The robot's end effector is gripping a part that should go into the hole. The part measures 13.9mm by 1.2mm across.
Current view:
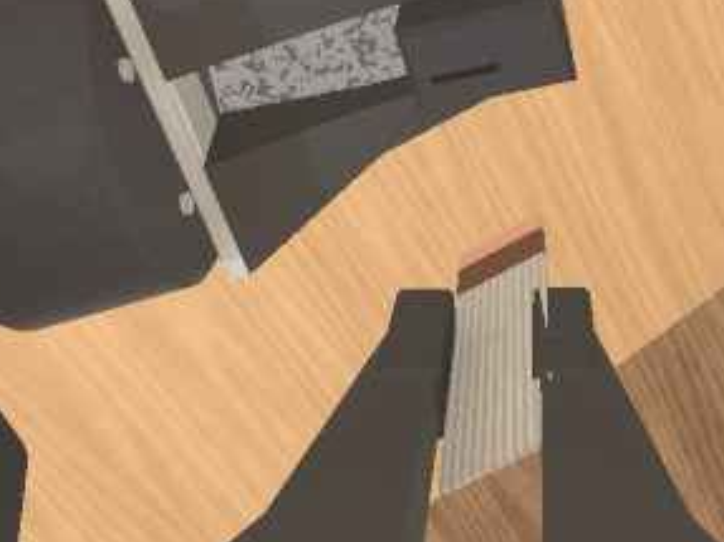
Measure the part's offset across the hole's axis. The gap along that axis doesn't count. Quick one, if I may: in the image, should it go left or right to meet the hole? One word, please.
left
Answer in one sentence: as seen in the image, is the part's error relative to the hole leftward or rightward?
Its error is rightward.
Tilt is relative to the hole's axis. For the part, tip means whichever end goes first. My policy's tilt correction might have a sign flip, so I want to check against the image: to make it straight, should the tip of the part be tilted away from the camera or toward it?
The tip should be tilted toward the camera.
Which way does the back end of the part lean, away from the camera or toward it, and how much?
Toward the camera, 8 degrees.
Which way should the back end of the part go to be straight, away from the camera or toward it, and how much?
Away from the camera, 8 degrees.
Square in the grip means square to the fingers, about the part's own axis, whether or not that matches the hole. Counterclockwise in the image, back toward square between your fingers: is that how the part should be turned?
No
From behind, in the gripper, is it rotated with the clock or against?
against
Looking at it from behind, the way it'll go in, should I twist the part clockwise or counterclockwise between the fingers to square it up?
clockwise
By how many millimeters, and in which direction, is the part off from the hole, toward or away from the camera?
3.6 mm toward the camera
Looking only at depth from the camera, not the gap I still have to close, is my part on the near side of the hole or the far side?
It's on the near side.
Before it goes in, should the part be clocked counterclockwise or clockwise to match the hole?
clockwise
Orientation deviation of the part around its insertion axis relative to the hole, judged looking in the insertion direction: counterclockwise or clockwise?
counterclockwise
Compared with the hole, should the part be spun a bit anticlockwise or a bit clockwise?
clockwise
